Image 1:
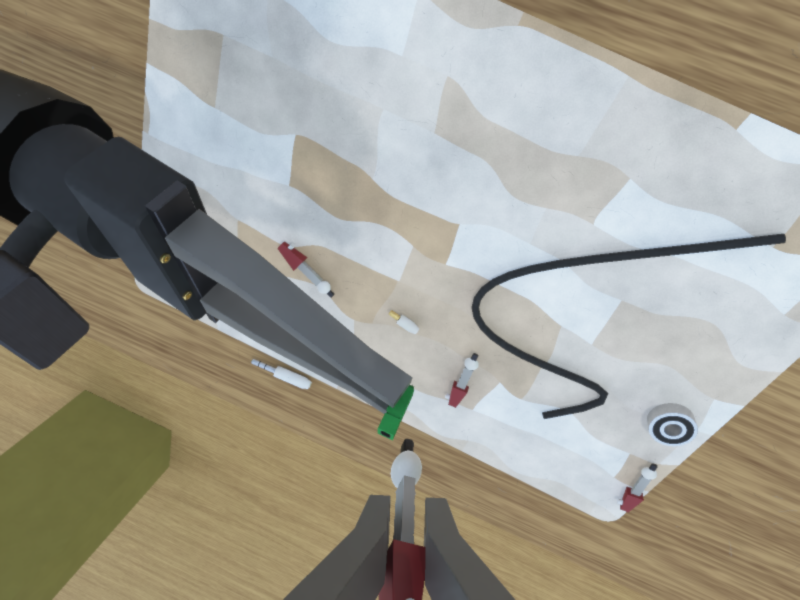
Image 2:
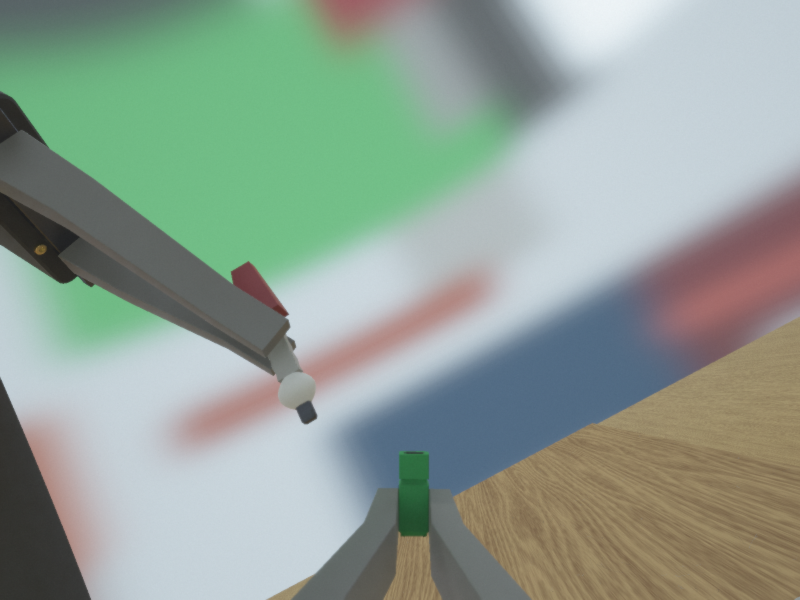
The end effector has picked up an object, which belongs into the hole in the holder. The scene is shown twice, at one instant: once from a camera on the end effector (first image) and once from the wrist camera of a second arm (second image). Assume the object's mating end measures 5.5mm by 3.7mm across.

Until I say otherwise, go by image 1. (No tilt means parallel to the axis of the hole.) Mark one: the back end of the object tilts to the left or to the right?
right
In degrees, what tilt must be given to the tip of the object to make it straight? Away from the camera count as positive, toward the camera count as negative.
-31°
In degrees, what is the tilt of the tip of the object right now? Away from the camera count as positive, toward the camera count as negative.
+31°
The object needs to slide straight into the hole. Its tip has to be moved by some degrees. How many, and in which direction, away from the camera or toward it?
31 degrees, toward the camera.
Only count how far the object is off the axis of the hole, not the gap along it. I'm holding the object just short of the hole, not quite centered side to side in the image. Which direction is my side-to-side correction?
Leftward.
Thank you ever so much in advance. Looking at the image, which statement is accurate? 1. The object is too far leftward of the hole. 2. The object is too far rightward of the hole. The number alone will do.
2
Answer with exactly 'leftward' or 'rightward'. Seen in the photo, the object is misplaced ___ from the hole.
rightward
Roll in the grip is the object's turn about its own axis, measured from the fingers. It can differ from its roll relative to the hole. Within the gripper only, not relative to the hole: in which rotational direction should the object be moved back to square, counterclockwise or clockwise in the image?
Counterclockwise
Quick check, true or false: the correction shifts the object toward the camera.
False
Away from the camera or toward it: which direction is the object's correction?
Away from the camera.
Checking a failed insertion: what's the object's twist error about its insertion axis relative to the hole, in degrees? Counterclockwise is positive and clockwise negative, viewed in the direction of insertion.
-7°
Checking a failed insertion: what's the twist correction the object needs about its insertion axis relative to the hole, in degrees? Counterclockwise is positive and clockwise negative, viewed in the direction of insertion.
7°
